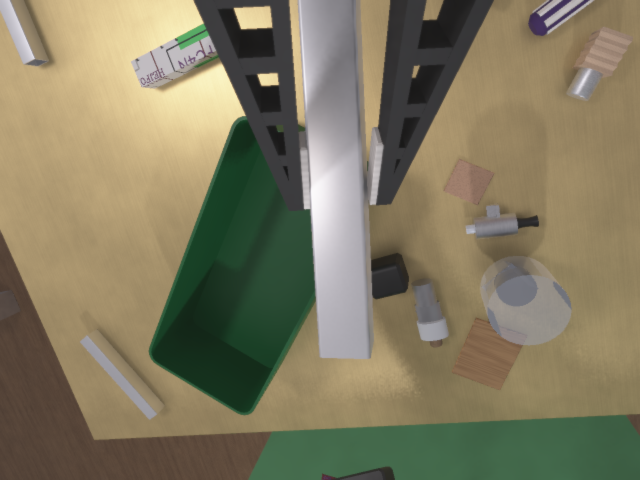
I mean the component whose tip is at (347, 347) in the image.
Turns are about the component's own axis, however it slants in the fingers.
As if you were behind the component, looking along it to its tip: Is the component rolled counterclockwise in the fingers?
no

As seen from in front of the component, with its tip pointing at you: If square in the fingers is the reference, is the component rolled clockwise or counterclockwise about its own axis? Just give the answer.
counterclockwise

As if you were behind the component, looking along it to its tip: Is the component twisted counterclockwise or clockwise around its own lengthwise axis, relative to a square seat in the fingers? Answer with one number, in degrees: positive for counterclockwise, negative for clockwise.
-14

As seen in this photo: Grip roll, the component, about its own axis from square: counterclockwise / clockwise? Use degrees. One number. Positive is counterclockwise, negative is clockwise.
-14
